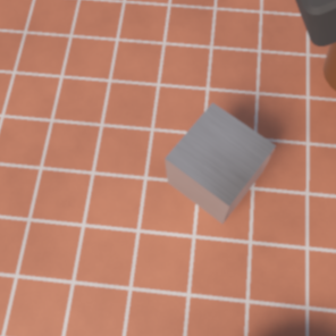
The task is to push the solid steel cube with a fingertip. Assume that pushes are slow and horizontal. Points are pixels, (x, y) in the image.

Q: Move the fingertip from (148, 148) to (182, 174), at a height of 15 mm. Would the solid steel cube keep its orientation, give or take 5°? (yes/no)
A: no
